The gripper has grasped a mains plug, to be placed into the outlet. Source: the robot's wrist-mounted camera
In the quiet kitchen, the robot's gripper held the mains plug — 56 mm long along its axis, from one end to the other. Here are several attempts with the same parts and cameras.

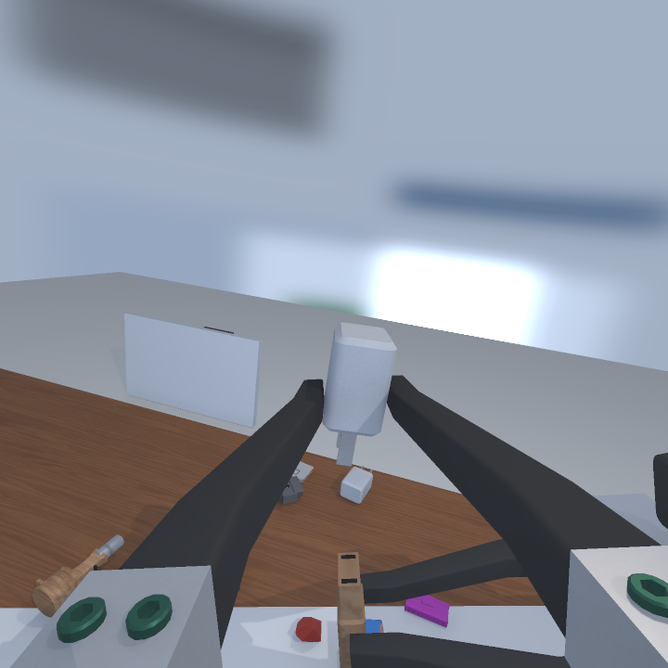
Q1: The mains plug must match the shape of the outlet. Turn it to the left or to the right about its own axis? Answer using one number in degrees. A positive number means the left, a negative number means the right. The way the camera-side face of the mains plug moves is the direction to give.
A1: 0
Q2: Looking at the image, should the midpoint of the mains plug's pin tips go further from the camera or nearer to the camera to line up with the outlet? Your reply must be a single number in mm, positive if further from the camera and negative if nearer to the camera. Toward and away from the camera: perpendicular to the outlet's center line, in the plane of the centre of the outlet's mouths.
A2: -4.3
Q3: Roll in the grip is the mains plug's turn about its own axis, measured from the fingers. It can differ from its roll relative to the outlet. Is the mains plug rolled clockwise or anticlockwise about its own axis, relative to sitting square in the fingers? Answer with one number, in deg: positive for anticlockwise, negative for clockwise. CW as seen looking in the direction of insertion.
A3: 0
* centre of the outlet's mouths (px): [348, 568]
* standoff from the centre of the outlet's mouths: 55.6 mm

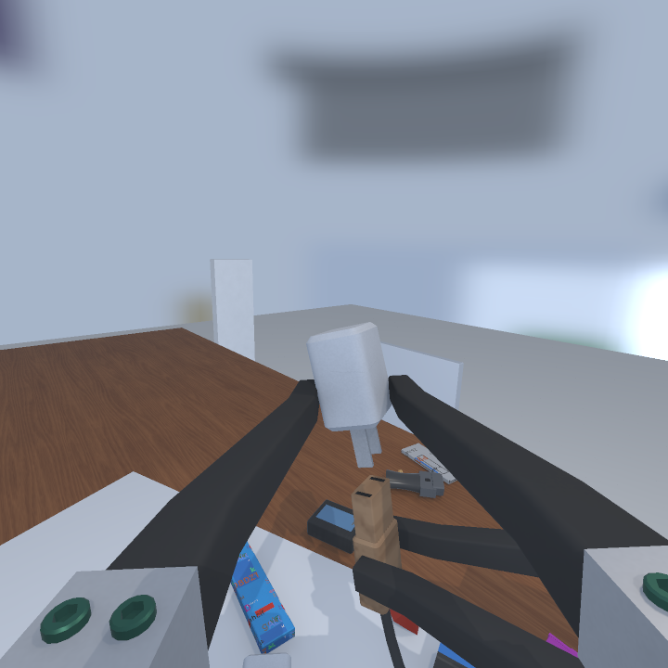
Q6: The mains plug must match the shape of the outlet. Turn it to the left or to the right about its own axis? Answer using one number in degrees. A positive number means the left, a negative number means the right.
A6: 11
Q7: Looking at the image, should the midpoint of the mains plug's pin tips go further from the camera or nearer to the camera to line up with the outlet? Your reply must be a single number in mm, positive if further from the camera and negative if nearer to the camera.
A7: 2.0
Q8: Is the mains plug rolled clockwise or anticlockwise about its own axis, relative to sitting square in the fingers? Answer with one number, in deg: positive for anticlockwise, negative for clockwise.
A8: -22
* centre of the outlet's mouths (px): [370, 486]
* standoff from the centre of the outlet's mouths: 12.8 mm

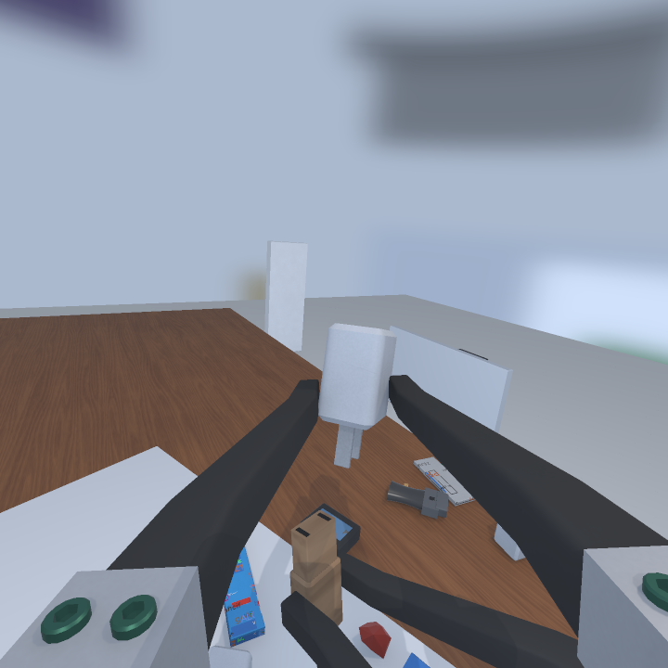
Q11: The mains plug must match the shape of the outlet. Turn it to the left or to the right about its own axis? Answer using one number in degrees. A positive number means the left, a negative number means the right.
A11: 21
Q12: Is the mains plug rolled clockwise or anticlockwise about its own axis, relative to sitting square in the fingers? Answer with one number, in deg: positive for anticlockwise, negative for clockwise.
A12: -20
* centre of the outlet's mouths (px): [313, 524]
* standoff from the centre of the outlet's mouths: 27.5 mm

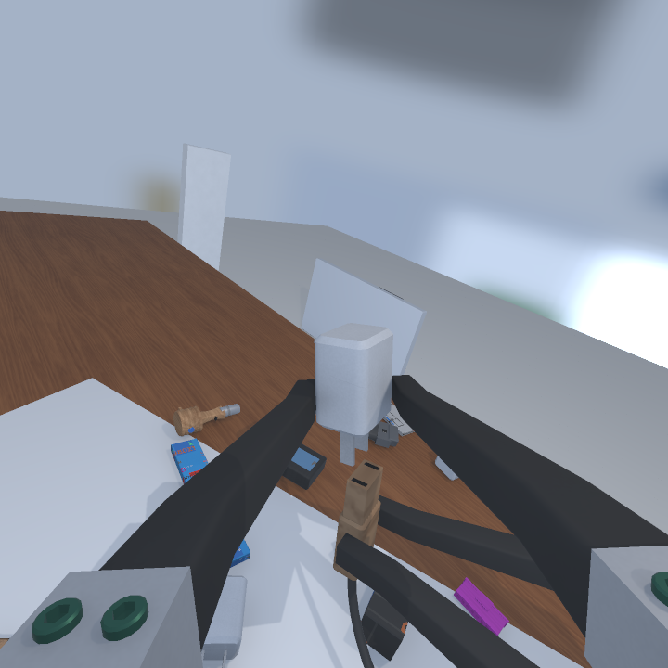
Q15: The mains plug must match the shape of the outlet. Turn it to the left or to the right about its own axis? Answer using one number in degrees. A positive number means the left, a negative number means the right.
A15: -2
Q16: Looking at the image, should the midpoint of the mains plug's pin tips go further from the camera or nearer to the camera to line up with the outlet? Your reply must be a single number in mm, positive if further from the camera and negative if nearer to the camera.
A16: -0.2
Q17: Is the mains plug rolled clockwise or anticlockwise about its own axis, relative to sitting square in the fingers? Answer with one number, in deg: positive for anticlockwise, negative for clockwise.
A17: -32
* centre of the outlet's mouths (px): [365, 473]
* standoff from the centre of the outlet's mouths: 7.7 mm

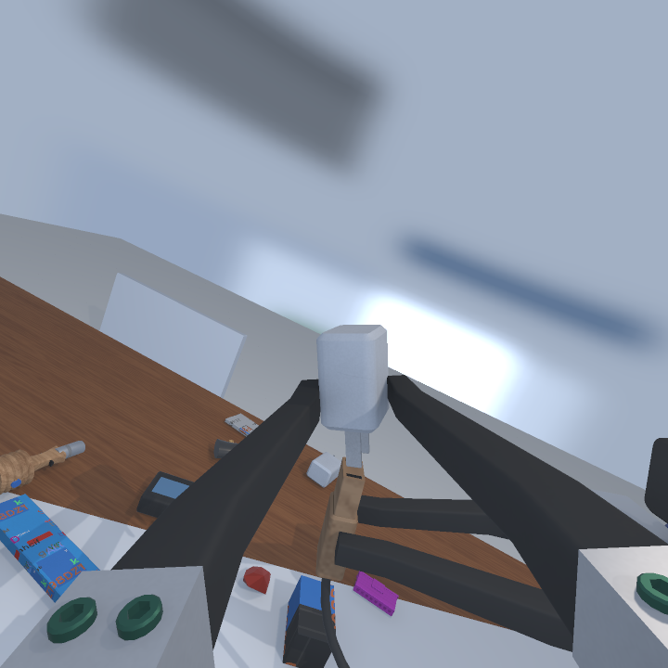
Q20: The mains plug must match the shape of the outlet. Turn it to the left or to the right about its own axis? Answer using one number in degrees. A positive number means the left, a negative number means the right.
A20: -19
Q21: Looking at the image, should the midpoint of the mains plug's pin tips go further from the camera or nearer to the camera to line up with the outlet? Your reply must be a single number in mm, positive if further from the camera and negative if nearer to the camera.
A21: 10.2
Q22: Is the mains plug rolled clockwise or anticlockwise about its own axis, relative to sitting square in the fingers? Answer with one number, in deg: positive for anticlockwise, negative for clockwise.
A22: -19
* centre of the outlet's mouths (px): [353, 468]
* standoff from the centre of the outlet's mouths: 10.2 mm

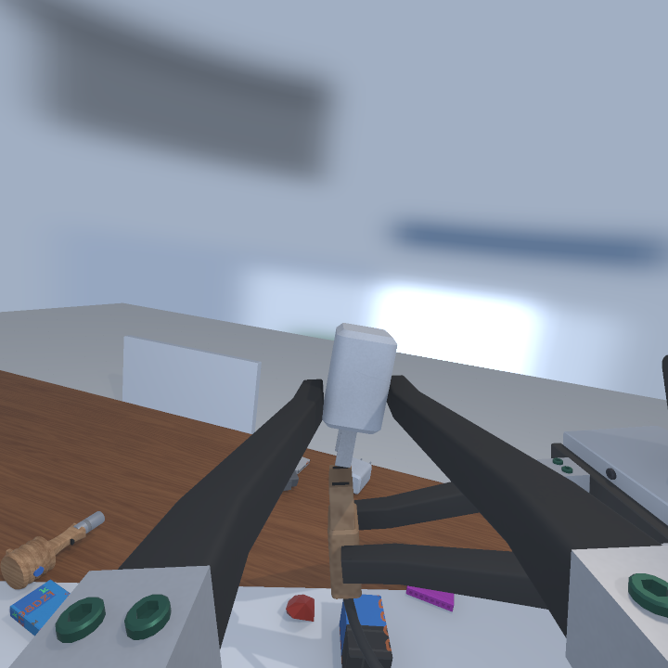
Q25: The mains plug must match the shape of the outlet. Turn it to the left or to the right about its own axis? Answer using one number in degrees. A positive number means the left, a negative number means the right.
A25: 0
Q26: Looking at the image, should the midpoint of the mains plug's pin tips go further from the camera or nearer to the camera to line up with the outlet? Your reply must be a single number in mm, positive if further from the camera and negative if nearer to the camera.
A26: -1.5
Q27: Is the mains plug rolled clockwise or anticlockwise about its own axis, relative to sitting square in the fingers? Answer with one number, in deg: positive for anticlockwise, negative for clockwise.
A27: 0
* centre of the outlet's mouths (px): [340, 475]
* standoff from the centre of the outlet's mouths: 6.5 mm
